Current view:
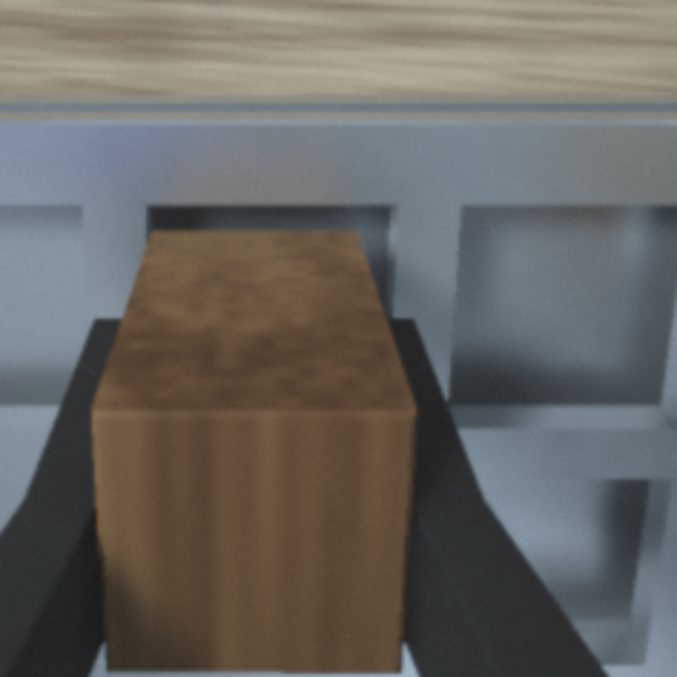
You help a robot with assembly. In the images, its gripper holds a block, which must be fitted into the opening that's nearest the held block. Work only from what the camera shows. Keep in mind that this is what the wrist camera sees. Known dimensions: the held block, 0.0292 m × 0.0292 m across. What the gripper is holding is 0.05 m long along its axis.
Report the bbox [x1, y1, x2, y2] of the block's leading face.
[156, 233, 352, 408]
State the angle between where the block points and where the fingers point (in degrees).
10.2°
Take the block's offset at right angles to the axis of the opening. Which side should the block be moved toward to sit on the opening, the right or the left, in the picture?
right
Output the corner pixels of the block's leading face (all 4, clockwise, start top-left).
(156, 233), (352, 233), (346, 408), (161, 407)
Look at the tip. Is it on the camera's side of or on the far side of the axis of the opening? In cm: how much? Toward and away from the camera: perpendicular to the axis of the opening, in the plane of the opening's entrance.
camera's side, 0.05 cm
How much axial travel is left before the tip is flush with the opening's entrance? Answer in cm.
0.18 cm
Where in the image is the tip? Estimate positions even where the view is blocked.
(254, 323)
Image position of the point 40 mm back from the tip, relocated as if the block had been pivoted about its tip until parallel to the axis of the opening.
(254, 488)
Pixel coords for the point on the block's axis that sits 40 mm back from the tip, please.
(254, 488)
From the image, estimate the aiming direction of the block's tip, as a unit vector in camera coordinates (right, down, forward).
[0.00, -0.28, 0.96]
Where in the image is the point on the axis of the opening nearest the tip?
(271, 326)
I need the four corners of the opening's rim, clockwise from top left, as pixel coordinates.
(145, 205), (398, 205), (387, 428), (153, 428)
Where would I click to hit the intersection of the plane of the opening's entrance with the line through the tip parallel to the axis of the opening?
(254, 318)
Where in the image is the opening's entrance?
(271, 320)
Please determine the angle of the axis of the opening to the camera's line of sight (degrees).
25.1°
